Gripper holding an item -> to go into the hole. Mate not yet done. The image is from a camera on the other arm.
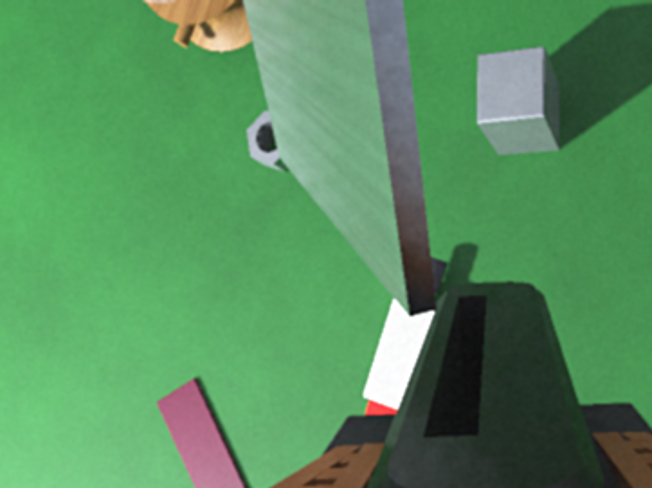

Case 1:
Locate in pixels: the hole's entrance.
[465, 343]

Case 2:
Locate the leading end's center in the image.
[340, 217]

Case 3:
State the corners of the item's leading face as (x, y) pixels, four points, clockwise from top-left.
[279, 158], [298, 155], [437, 311], [409, 318]

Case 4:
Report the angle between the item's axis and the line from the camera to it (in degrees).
69.7

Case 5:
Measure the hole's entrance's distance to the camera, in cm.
10.2 cm

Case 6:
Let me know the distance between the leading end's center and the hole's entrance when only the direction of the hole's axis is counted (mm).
17.5

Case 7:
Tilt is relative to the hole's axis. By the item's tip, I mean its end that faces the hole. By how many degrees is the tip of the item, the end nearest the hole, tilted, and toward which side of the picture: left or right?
2.4° to the right

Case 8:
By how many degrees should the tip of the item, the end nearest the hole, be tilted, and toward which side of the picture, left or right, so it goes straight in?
2.4° to the left

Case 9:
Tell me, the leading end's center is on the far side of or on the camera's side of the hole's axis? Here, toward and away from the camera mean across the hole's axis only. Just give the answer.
Far side

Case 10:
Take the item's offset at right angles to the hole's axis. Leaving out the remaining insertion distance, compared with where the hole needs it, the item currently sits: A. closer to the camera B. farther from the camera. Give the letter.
B

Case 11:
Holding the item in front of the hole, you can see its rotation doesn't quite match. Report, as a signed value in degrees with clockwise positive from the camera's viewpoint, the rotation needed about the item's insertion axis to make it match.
+25.2 degrees

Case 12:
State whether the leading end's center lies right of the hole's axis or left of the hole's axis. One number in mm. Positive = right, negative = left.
-16.4

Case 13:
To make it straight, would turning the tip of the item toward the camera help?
Yes

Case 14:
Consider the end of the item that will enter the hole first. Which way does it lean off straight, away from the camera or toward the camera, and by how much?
Away from the camera, 16.1°
